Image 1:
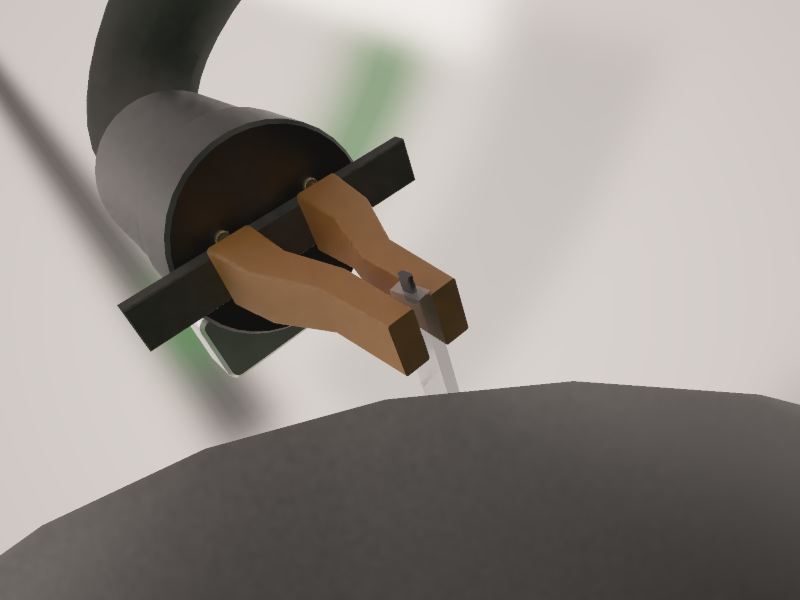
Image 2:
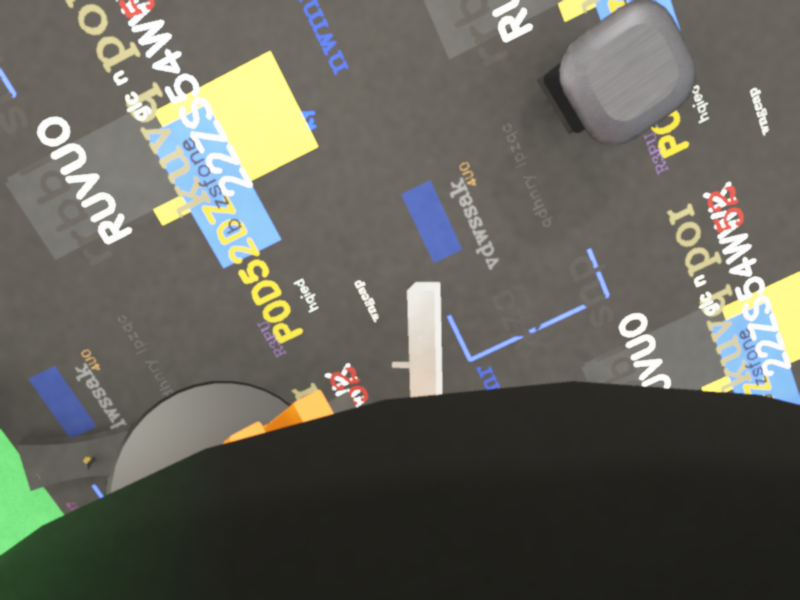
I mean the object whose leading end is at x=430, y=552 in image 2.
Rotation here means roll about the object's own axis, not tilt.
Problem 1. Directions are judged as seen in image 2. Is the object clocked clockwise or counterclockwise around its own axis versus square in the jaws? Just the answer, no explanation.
Clockwise
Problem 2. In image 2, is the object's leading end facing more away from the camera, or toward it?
Away
